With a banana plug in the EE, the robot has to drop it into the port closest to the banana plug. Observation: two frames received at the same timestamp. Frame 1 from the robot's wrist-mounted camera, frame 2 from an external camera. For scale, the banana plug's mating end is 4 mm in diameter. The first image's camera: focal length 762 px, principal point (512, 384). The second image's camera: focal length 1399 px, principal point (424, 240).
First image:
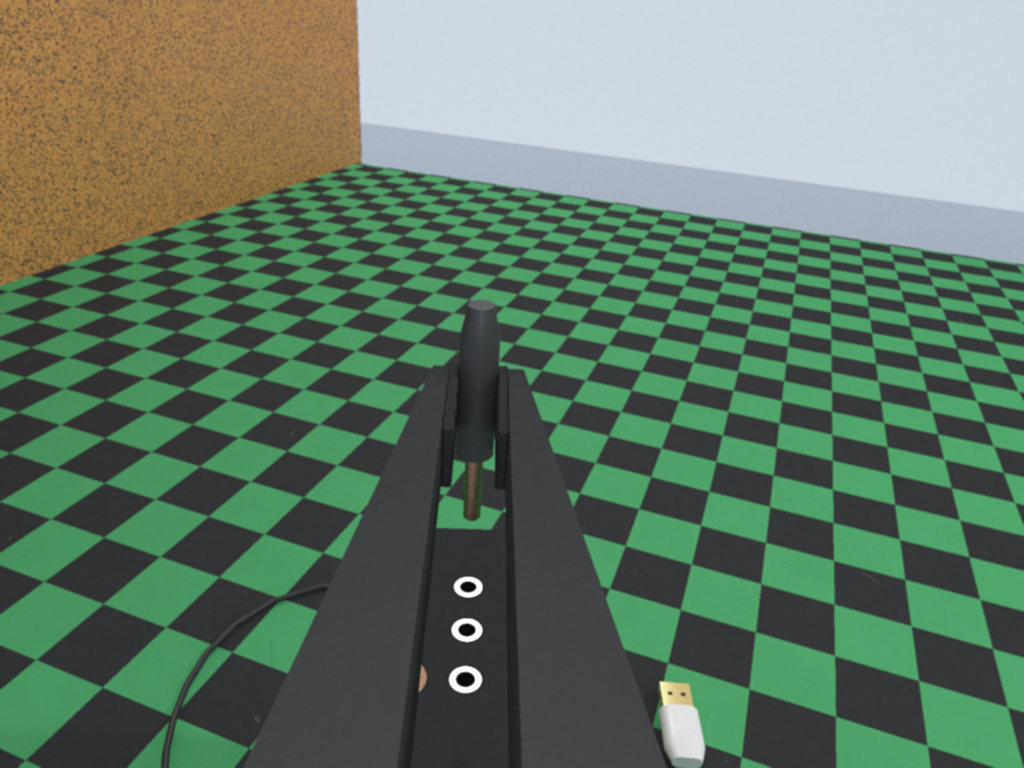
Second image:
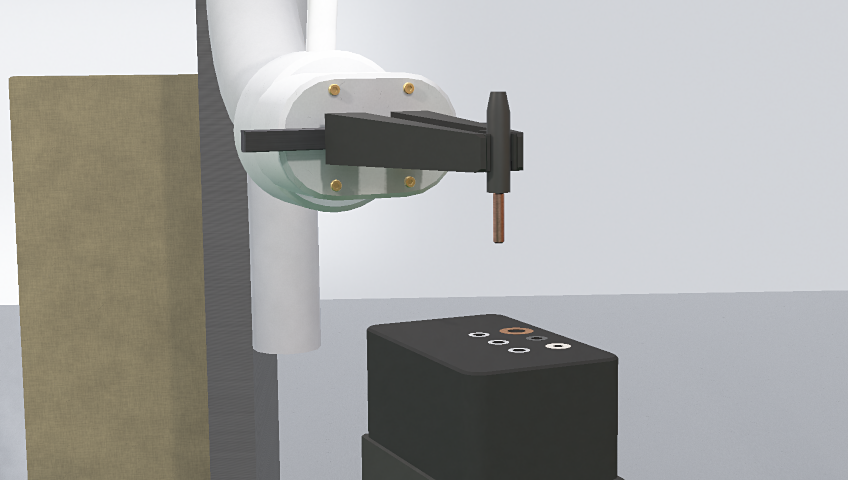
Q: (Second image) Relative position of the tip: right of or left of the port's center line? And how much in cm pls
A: right, 0.03 cm
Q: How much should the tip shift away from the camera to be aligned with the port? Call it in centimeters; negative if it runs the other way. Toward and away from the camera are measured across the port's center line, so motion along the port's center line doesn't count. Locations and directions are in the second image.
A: 0.01
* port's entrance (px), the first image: (466, 630)
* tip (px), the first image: (471, 517)
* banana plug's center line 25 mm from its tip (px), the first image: (475, 425)
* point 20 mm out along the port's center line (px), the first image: (469, 569)
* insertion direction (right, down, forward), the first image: [-0.06, 0.88, 0.47]
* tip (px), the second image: (498, 243)
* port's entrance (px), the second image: (498, 342)
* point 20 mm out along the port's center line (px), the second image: (498, 286)
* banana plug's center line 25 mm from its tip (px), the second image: (498, 172)
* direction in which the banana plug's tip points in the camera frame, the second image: [0.01, 0.99, 0.13]
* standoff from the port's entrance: 3.56 cm
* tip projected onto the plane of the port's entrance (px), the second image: (499, 342)
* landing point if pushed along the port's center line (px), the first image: (466, 629)
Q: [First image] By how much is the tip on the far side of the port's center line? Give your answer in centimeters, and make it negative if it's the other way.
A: 0.02
